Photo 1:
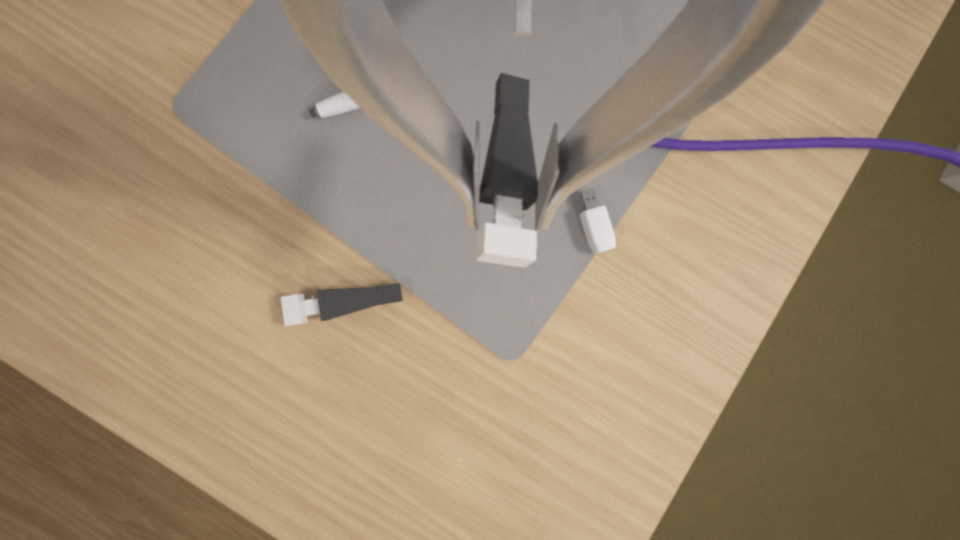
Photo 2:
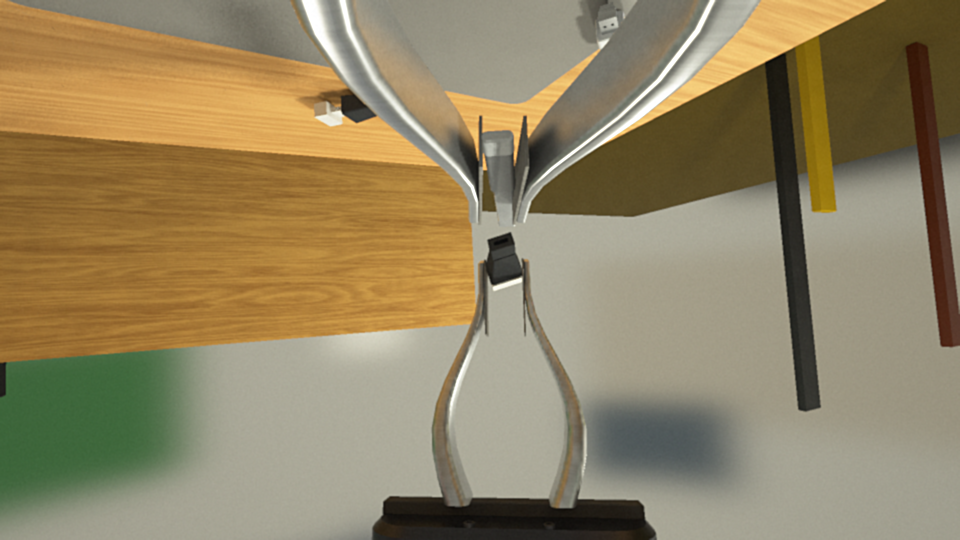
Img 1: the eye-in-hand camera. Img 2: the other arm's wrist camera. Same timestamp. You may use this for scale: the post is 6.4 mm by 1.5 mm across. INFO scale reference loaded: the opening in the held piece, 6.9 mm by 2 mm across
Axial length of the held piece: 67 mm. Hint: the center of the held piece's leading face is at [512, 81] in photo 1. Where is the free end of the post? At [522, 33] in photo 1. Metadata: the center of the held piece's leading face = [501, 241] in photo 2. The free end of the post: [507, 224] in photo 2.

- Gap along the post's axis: 0.021 m
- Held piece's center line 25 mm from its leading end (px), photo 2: [502, 258]
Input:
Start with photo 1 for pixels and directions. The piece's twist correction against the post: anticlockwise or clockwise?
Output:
The twist correction is anticlockwise.
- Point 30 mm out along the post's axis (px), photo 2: [510, 249]
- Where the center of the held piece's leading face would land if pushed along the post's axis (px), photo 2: [498, 224]
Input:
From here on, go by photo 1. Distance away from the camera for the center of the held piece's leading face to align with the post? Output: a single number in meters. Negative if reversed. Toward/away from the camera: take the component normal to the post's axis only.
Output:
0.000
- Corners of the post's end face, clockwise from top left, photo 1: [514, 31], [531, 32], [531, 35], [514, 34]
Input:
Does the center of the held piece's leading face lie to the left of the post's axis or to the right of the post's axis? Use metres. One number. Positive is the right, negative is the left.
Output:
-0.004
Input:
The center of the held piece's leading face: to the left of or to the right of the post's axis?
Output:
Left
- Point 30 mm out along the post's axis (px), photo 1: [522, 102]
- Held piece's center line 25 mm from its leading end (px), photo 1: [510, 142]
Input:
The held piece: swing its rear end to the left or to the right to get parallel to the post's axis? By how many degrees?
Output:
1.1° right
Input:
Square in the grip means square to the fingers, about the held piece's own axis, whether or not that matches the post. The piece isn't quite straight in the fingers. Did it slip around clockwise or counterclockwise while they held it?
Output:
It slipped around clockwise, 16.7 degrees.
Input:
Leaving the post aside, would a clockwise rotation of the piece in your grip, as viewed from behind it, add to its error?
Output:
Yes
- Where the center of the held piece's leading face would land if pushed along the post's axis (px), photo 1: [513, 34]
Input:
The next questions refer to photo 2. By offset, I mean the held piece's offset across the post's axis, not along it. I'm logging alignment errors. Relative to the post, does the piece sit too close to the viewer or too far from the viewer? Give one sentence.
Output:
It sits too far from the viewer.
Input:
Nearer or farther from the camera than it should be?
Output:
farther
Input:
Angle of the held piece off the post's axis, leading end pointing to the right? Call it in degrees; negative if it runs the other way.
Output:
1.1
